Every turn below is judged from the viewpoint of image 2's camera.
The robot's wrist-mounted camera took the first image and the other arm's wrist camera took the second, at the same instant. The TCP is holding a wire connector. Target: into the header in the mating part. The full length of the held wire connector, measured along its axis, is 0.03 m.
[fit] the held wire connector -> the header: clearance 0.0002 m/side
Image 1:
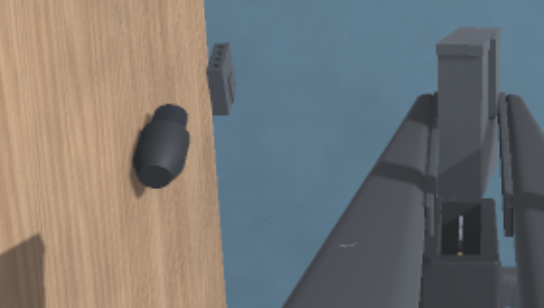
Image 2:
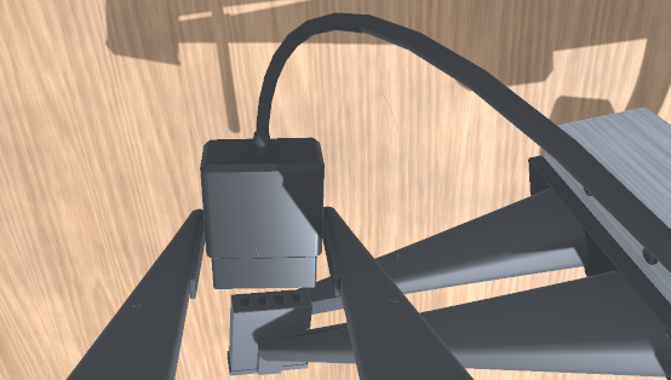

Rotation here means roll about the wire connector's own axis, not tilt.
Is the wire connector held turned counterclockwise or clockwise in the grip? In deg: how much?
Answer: 8 degrees counterclockwise

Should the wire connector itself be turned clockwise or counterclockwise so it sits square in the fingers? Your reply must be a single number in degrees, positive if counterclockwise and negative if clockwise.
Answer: -8
